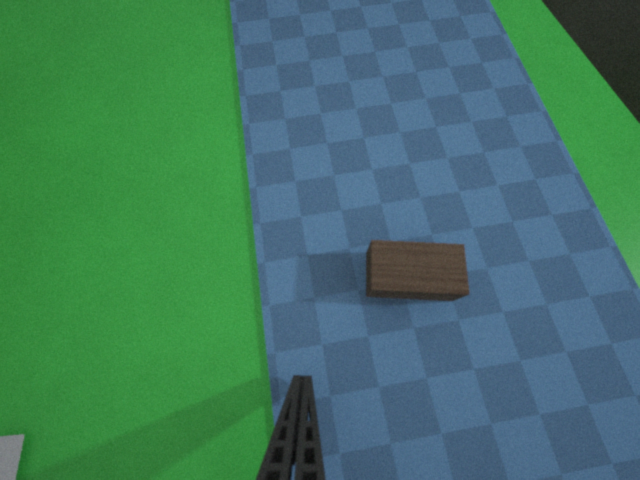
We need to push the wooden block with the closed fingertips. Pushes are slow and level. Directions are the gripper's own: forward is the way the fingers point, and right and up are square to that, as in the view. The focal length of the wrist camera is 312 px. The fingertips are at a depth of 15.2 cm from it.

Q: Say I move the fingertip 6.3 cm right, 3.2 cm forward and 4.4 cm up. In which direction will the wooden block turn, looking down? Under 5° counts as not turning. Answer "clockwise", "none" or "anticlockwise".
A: none
